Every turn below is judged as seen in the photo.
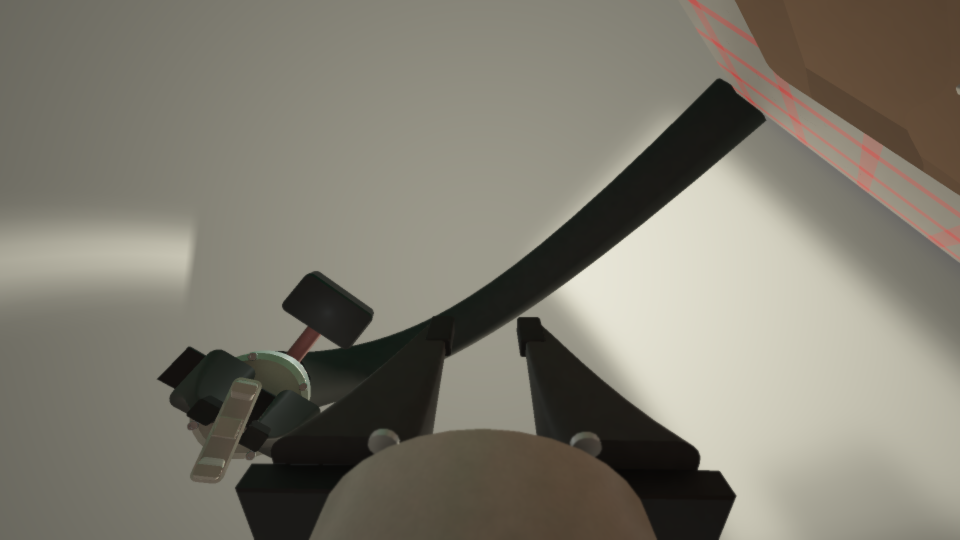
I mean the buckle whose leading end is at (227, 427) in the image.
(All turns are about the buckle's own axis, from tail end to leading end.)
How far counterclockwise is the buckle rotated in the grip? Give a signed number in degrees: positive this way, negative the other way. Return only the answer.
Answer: 18
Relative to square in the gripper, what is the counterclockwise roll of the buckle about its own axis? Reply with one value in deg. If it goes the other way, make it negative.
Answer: 18
